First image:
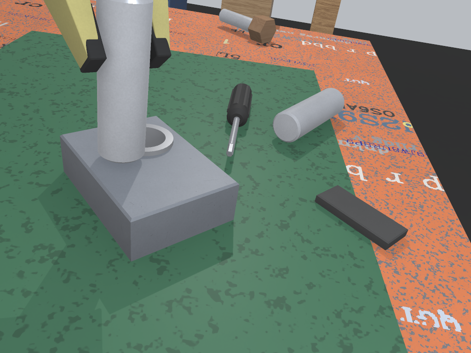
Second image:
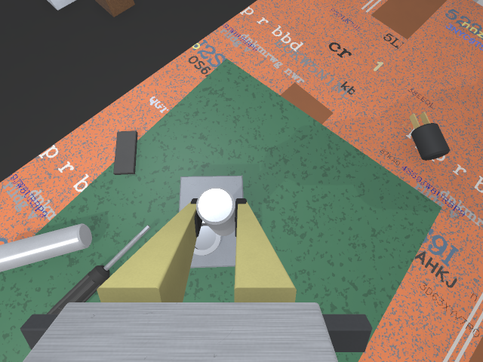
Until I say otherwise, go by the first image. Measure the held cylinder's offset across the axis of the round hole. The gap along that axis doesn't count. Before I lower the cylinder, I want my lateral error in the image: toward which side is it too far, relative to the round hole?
The left.

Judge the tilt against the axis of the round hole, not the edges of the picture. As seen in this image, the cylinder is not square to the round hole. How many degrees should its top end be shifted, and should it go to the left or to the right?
2 degrees, to the left

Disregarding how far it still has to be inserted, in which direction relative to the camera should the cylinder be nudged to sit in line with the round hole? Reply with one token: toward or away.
away
